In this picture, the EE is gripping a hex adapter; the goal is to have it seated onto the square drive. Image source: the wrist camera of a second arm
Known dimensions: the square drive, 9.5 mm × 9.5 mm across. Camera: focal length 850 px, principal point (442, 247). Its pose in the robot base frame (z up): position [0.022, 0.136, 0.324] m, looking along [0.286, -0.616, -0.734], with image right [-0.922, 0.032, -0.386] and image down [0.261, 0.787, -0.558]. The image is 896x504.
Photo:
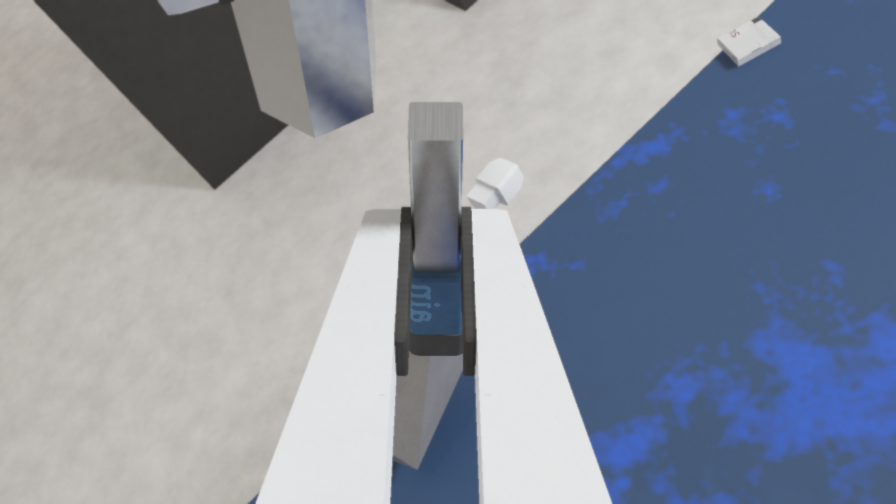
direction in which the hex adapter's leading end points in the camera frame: [-0.03, 0.45, 0.90]
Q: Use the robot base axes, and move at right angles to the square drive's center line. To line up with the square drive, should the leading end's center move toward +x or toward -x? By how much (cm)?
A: -x, 1.81 cm
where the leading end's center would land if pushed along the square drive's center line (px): (323, 107)
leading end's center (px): (319, 86)
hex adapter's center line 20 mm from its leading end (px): (306, 4)
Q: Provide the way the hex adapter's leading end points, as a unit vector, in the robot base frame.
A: [0.40, -0.20, -0.90]
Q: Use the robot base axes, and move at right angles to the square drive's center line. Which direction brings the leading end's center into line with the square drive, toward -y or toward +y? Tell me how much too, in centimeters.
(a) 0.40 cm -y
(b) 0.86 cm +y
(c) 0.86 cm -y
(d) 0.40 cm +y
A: d
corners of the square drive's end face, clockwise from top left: (408, 102), (462, 102), (463, 140), (407, 140)
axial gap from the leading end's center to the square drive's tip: 0.49 cm
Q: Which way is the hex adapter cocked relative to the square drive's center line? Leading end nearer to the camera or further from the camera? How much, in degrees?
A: further, 12°
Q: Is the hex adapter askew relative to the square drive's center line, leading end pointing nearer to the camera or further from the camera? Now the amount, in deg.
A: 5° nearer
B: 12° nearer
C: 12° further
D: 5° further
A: C
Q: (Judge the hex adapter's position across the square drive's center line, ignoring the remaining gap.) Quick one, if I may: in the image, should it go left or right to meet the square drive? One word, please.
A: right
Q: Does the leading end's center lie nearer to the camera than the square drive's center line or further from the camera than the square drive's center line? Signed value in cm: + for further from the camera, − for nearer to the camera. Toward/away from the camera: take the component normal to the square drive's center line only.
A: 0.53
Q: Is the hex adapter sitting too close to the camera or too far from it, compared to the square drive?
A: Too far
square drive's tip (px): (435, 120)
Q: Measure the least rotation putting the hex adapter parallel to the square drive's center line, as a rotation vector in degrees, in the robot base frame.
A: [11, 1, 4]
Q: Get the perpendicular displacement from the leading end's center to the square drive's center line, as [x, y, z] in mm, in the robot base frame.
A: [-18.1, 4.0, -7.6]
